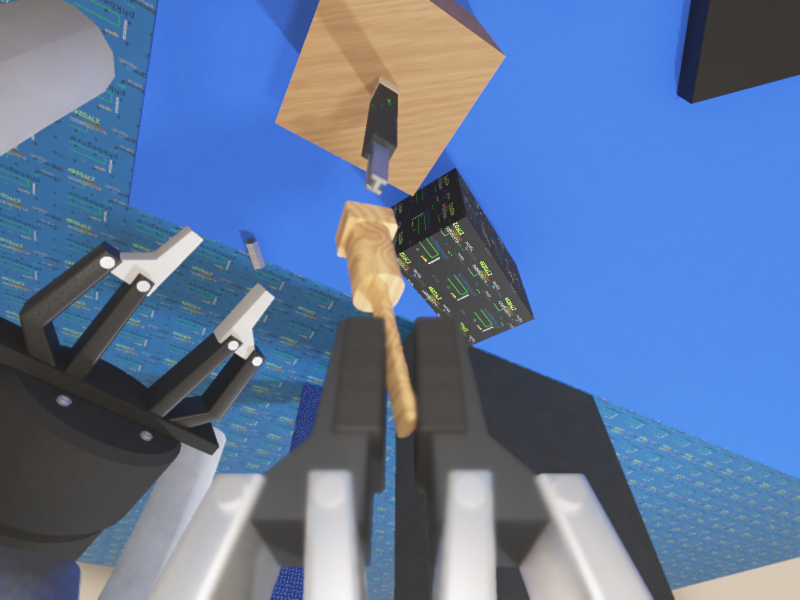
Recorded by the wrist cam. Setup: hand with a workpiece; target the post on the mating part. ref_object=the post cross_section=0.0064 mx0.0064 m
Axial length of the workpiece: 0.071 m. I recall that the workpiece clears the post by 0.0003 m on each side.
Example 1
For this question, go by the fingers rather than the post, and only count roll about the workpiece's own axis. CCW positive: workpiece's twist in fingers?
-20°
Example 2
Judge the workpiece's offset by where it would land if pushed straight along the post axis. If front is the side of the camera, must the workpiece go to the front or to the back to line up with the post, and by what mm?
To the front, 3.2 mm.
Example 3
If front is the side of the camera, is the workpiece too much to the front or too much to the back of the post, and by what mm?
Too much to the back, 3.2 mm.
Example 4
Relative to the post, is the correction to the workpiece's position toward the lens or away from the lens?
Toward the lens
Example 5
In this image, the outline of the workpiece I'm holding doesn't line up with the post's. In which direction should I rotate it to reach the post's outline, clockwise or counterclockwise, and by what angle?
Clockwise, 11°.
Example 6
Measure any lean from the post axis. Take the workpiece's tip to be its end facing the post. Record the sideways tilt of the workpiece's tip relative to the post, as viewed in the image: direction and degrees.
Left, 12°
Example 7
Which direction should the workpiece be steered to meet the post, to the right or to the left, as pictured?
It should be steered to the right.
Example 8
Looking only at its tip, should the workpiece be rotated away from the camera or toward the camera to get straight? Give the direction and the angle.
Away from the camera, 5°
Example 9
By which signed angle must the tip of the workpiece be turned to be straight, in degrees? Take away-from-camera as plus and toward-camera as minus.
+5°
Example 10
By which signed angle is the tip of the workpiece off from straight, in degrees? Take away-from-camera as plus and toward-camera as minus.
-5°
